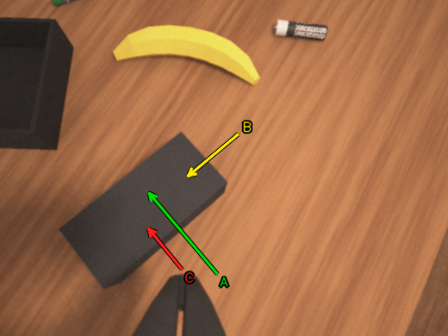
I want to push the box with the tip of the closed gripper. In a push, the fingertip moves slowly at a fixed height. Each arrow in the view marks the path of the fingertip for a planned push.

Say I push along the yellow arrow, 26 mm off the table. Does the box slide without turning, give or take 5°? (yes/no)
yes
